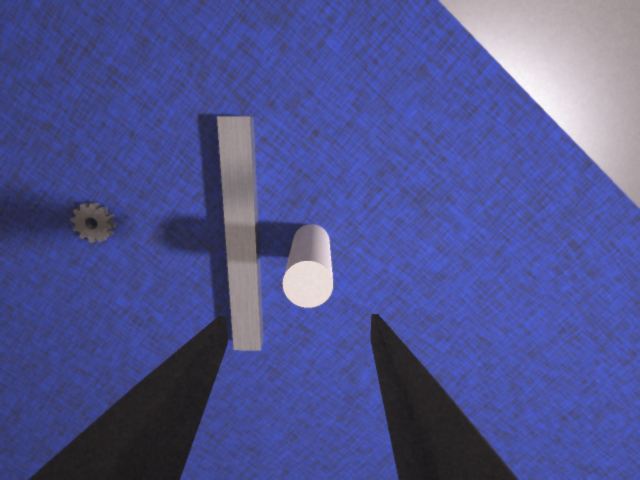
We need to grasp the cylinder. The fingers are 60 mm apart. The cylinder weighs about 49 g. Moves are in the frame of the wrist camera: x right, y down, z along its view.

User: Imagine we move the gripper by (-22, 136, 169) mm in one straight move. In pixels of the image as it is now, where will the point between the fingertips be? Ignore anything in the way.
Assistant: (285, 435)

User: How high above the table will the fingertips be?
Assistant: 15 mm

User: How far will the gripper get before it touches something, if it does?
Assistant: All the way

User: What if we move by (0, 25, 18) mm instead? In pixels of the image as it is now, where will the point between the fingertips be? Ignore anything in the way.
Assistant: (301, 372)

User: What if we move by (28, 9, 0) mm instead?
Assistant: (366, 350)

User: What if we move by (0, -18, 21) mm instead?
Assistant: (301, 278)

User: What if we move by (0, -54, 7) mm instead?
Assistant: (299, 201)

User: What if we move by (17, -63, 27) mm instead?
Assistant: (335, 185)

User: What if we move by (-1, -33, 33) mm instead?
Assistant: (300, 248)

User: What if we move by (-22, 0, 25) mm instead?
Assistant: (257, 315)

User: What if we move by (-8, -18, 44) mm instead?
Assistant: (288, 274)
